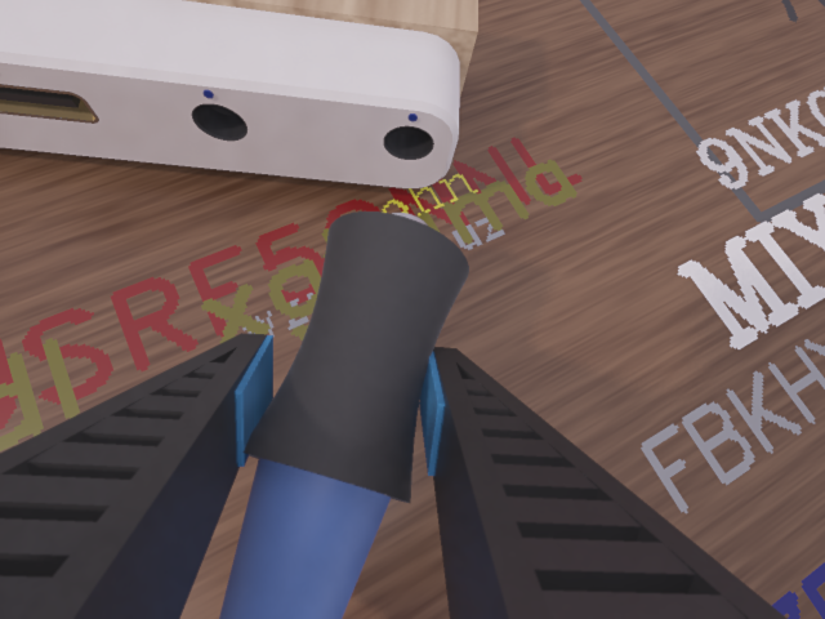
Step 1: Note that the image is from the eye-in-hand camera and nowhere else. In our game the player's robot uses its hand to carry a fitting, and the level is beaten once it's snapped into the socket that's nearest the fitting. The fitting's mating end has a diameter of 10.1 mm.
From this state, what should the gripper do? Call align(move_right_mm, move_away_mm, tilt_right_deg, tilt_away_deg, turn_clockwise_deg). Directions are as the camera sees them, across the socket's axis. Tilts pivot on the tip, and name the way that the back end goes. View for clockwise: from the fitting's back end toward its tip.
align(-0.7, 6.7, 13, 3, 0)

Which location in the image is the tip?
(407, 227)

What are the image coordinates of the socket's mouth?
(408, 143)

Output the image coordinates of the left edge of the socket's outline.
(385, 142)

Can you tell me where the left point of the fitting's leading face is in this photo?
(383, 221)

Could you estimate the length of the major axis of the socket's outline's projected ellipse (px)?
46 px

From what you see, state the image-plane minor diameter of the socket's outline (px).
31 px

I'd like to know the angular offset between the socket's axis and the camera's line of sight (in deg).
51 degrees

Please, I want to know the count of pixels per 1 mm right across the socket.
4.4

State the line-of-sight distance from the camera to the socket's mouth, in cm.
11.3 cm

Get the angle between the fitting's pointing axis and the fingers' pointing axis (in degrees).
49 degrees

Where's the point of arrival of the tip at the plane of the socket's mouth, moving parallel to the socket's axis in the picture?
(412, 123)
